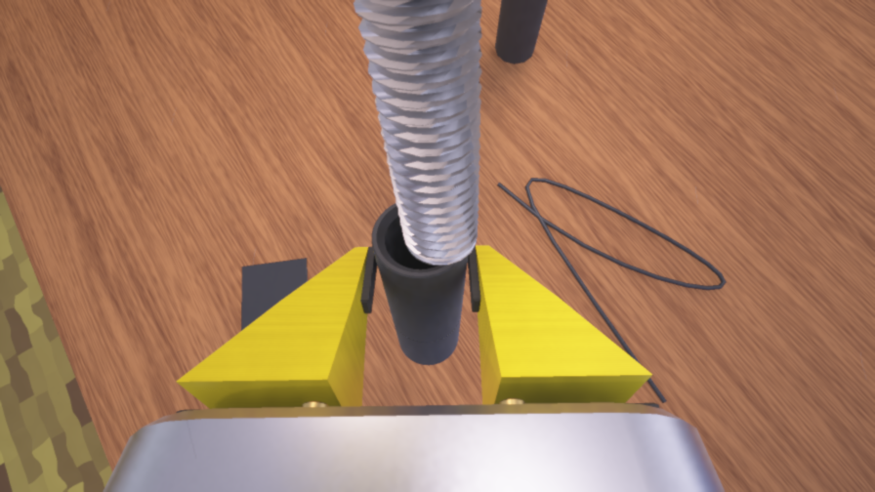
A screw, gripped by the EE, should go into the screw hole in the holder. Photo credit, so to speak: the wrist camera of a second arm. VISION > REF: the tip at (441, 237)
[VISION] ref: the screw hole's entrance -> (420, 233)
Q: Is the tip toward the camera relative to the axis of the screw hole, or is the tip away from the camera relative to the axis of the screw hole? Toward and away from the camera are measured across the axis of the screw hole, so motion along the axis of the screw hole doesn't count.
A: Toward
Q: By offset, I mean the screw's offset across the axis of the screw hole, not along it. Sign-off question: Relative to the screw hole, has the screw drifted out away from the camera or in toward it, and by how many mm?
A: In toward the camera, 2.2 mm
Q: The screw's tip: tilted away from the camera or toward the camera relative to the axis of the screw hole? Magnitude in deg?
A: 5° toward
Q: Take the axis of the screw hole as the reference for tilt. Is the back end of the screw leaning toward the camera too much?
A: No
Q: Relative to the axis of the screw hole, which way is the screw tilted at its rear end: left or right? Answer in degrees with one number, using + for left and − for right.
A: 3
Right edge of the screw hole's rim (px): (457, 232)
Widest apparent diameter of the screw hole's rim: 74 px
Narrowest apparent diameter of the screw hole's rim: 60 px
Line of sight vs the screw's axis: 39°
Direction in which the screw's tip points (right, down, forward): [0.07, 0.61, 0.79]
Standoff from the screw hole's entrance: 1.1 mm
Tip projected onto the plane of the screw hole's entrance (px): (441, 239)
